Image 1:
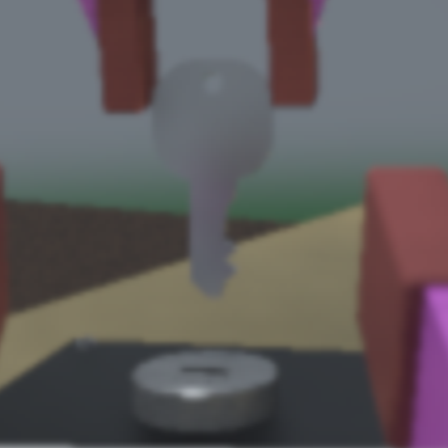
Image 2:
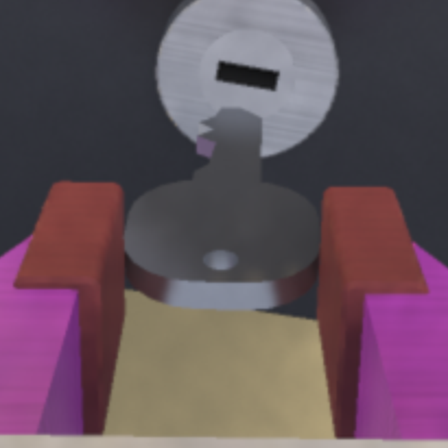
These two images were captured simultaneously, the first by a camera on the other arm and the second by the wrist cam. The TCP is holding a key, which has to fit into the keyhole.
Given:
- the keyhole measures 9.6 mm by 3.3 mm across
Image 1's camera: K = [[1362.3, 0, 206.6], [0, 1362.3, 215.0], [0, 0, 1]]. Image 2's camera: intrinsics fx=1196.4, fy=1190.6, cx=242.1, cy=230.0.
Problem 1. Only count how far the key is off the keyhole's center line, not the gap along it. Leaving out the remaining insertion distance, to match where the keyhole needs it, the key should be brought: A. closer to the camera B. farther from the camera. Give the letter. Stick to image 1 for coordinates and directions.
A
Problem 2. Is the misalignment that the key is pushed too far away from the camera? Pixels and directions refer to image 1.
Yes
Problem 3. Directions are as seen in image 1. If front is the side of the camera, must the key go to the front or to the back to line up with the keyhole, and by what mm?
To the front, 0.9 mm.
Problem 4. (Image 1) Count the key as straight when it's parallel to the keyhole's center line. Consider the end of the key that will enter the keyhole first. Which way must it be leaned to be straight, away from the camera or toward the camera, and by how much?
Away from the camera, 5.9°
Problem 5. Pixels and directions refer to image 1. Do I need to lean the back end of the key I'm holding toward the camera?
Yes.
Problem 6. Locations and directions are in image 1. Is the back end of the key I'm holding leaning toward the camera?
No.
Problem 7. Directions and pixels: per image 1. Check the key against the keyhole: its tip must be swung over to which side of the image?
Right
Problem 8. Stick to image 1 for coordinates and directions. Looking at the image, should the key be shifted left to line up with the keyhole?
Yes
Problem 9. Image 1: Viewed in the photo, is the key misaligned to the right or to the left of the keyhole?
Right
